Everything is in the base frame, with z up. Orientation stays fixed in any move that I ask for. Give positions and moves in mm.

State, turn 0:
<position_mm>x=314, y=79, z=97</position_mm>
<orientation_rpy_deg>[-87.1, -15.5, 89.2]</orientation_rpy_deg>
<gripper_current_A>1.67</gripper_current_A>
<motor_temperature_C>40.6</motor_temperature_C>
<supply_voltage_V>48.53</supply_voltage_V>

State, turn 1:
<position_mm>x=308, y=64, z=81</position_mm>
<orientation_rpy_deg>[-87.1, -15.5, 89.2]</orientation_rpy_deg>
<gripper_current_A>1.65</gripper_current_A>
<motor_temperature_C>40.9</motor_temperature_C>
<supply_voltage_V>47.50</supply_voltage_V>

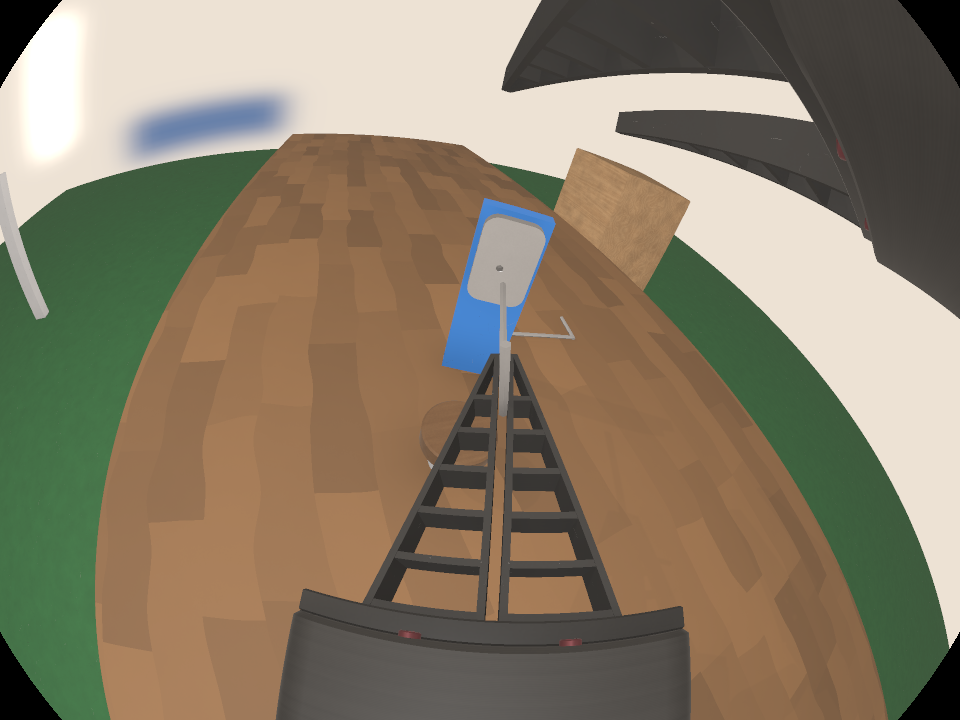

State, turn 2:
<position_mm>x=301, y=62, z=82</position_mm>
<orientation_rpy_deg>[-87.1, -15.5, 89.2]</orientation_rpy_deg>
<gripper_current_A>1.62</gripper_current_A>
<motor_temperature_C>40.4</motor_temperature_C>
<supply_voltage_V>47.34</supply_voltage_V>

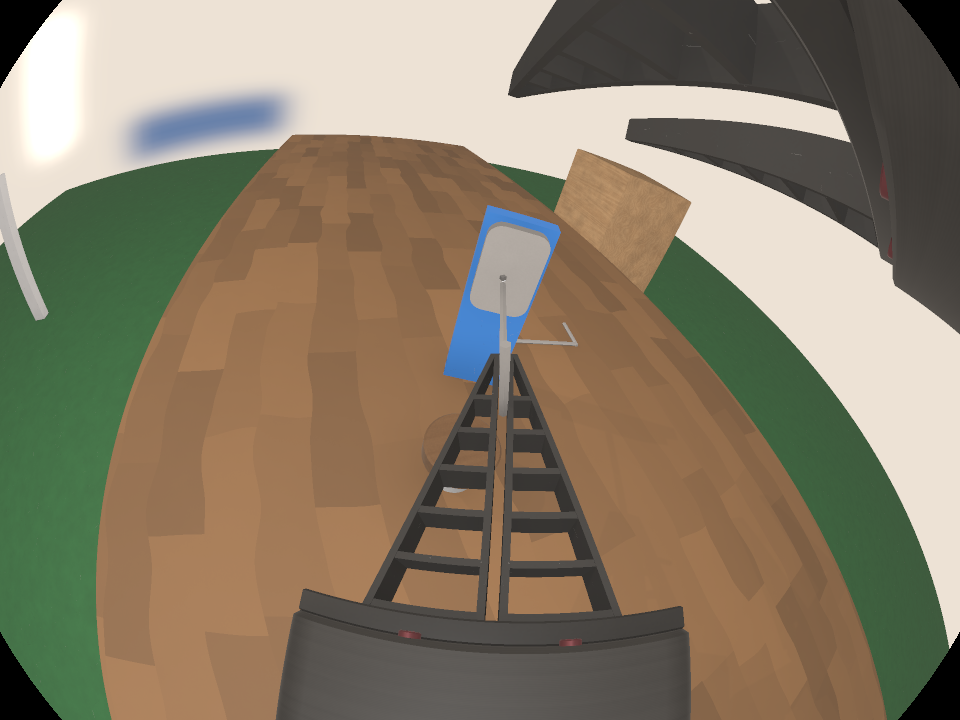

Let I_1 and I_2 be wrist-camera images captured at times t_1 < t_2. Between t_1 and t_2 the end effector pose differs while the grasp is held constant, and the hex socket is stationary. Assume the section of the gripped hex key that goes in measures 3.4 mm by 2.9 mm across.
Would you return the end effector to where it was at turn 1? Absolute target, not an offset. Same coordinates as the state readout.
x=308, y=64, z=81
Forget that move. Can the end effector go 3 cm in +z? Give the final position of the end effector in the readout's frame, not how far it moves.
x=301, y=62, z=112
